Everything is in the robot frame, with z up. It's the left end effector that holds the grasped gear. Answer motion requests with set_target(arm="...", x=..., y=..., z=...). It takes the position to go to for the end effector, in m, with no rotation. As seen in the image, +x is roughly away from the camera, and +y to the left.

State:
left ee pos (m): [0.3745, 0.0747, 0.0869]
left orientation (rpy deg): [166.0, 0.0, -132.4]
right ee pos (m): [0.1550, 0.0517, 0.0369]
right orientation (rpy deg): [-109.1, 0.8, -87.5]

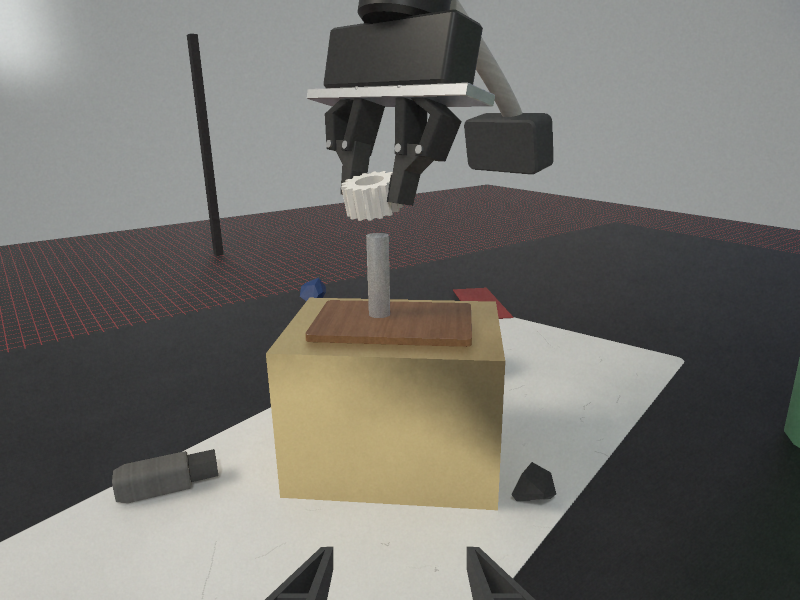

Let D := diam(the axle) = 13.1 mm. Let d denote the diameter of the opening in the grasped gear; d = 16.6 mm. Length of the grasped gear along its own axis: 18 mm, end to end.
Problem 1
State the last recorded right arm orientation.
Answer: [-109.1, 0.8, -87.5]
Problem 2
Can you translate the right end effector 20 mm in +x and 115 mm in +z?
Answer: set_target(arm="right", x=0.1750, y=0.0517, z=0.1519)
